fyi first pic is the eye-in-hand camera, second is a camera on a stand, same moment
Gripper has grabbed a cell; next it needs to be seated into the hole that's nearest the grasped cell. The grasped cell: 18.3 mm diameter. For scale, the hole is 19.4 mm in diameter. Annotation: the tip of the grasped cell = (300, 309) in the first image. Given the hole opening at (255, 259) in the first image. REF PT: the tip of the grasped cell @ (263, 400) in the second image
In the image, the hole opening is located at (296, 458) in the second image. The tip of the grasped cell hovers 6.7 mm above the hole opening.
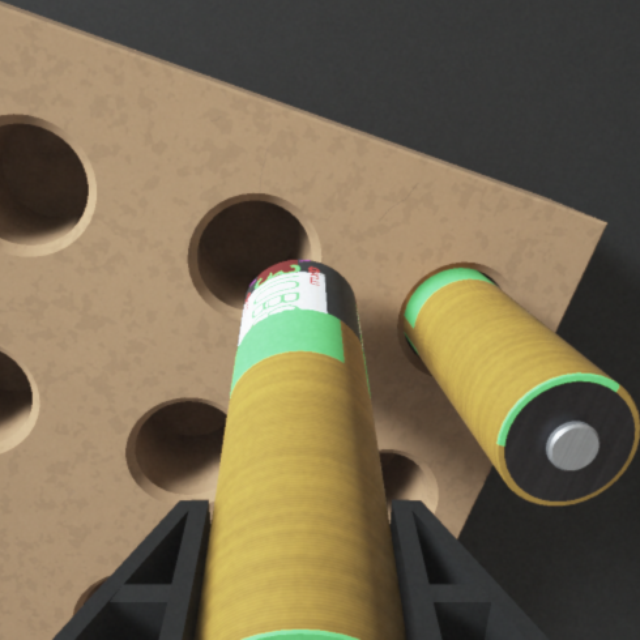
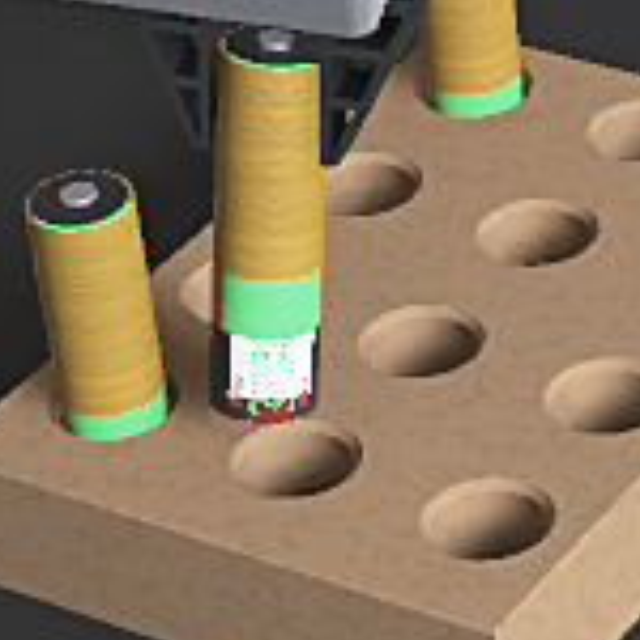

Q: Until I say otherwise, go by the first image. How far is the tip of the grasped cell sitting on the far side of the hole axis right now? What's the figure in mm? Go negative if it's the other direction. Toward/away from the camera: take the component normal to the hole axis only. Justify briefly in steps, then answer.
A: The first image: tip at (300, 309), hole at (255, 259)
The second image: tip at (263, 400), hole at (296, 458)
Let g be the gap along the axis, d the offset away from the first image's camera, and s the offset to the right in the first image
s ≈ 5.1 mm
In the first image it looks 9.2 mm out along the axis: 0.27 g + 0.96 d - 0.08 s = 9.2
In the second image it looks 10.5 mm out along the axis: 0.81 g + 0.58 d + 0.07 s = 10.5
Solving: g = 6.7 mm, d = 8.1 mm
Final answer: 8.1
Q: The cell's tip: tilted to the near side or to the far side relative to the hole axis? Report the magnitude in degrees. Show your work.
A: If it were straight, the cell would be seen about 21° from end-on
It's seen about 29° from end-on
Its rear end leans 29 - 21 = 8° to the far side, so its tip points to the near side
Final answer: Near side, 8 deg
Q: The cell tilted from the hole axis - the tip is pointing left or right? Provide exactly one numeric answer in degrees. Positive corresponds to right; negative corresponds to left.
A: 8
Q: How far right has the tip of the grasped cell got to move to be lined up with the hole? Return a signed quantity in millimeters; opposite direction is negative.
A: -5.1
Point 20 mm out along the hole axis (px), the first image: (262, 297)
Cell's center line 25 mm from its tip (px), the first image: (300, 403)
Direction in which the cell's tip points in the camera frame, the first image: [0.00, -0.46, 0.89]
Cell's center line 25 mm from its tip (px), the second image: (267, 267)
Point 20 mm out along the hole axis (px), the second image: (282, 361)
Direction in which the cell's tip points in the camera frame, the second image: [-0.07, 0.90, 0.44]
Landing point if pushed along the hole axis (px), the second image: (267, 432)
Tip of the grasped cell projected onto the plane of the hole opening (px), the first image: (296, 296)
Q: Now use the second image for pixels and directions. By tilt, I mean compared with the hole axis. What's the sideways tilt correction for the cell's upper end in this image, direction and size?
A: Left, 9°
